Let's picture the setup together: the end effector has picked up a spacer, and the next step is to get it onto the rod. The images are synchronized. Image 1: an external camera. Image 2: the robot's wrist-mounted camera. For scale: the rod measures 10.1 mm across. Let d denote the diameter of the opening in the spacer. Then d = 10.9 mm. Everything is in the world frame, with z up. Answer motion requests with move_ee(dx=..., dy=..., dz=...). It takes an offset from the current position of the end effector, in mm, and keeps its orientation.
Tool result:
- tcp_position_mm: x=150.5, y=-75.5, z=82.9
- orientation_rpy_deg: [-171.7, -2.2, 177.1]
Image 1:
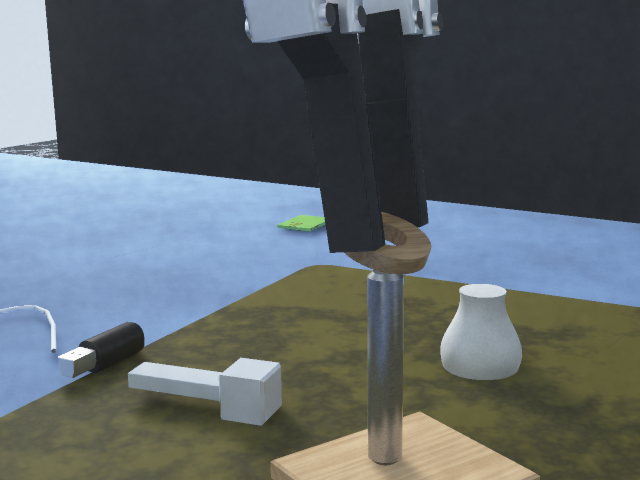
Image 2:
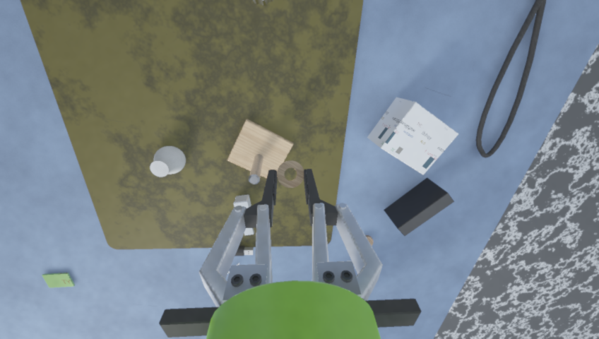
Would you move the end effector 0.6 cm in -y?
move_ee(dx=0.0, dy=-6.0, dz=0.0)
